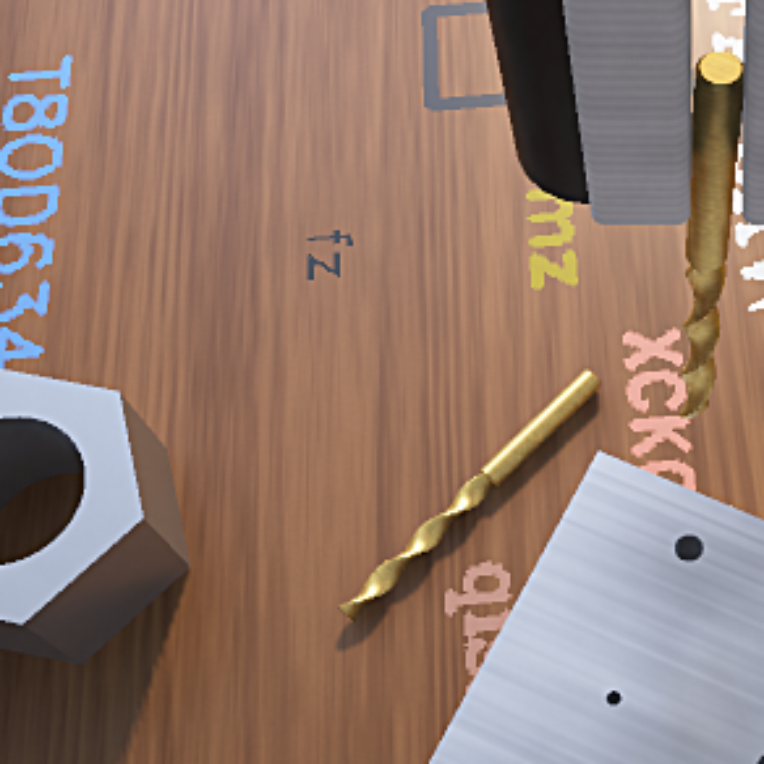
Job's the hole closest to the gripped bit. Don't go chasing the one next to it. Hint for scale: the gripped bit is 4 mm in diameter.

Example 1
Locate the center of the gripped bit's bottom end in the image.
[694, 409]
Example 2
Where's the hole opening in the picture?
[688, 548]
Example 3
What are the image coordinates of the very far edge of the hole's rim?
[688, 534]
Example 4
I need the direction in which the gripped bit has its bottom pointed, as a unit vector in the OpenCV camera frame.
[-0.04, 0.38, 0.93]
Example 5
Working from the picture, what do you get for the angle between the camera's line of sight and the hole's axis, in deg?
21.7
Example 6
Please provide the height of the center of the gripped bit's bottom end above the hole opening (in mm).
51.0
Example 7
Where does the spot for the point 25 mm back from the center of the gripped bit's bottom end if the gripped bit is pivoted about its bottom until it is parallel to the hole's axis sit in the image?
[692, 291]
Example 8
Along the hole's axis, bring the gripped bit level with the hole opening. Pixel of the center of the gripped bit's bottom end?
[697, 567]
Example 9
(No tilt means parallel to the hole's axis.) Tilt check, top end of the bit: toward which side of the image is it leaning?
Right
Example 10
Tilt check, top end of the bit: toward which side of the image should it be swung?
Left
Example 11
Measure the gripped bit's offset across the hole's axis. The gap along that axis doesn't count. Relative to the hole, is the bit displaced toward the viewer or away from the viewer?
Toward the viewer
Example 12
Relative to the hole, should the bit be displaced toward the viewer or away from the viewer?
Away from the viewer
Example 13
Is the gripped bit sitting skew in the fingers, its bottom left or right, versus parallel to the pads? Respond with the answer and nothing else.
Left
